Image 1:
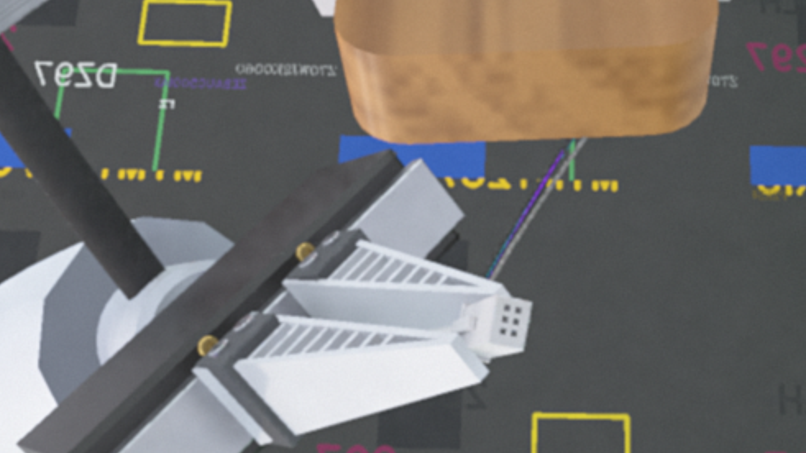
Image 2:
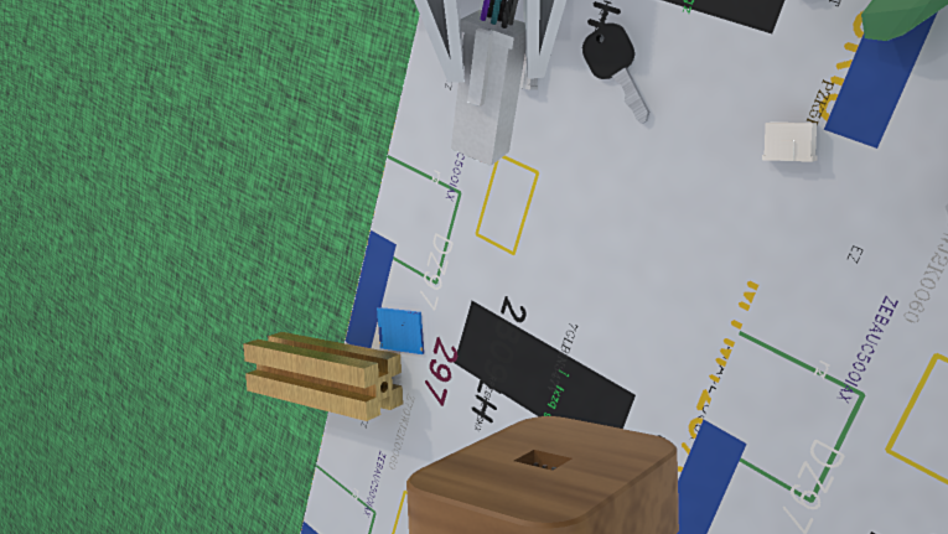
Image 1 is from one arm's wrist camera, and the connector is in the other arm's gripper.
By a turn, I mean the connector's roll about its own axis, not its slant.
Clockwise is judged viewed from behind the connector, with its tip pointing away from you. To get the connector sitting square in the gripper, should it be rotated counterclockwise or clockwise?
counterclockwise

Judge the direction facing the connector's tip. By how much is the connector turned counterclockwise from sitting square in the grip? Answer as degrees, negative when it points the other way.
32

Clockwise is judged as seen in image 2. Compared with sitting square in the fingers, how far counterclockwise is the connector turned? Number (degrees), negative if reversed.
-32
